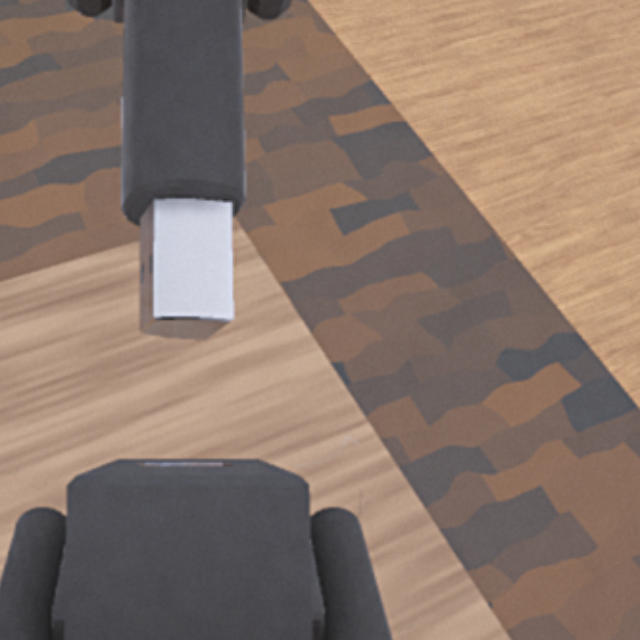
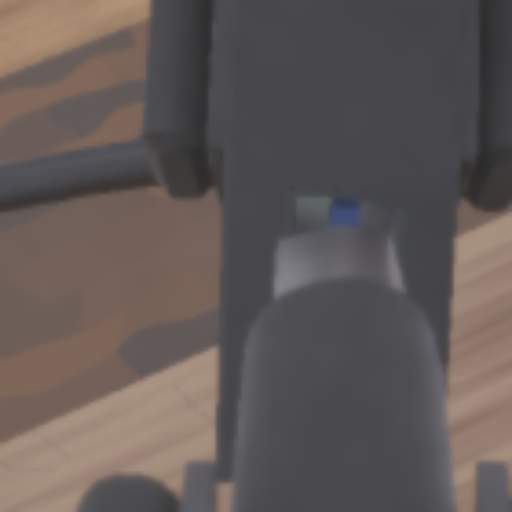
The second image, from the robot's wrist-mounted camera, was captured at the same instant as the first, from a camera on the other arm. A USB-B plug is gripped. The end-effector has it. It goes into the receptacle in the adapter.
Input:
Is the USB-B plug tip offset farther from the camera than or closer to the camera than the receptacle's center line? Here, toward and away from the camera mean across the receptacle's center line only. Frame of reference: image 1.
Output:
closer
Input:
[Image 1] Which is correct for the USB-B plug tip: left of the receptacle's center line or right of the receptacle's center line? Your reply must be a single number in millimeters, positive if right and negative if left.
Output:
-0.1
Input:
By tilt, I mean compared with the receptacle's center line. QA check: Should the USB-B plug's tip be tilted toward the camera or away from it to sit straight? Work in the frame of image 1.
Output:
The tip should be tilted 8° away from the camera.
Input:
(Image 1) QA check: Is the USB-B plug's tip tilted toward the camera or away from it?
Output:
The tip is tilted 8° toward the camera.
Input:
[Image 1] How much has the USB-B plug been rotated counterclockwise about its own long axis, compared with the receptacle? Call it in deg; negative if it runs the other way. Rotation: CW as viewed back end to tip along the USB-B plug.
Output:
17
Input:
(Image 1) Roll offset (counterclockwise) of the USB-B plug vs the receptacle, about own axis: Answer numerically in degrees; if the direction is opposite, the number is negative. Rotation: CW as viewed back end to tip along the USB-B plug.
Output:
17
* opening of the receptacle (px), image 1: (183, 464)
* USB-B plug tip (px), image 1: (183, 329)
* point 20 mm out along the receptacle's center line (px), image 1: (184, 258)
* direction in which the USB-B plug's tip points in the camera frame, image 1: [0.01, 0.96, -0.28]
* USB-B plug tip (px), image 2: (345, 277)
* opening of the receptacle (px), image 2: (343, 252)
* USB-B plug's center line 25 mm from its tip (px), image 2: (346, 488)
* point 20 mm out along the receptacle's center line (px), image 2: (343, 351)
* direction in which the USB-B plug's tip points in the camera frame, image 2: [0.01, -0.36, 0.93]
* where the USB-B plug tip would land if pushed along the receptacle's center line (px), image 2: (345, 221)
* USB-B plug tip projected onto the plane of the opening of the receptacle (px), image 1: (183, 465)
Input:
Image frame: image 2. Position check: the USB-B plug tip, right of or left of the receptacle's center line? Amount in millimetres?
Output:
right, 0.2 mm
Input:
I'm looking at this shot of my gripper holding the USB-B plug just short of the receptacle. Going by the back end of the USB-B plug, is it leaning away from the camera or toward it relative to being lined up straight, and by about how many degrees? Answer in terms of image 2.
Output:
Away from the camera, 8°
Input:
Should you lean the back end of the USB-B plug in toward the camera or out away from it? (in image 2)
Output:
toward
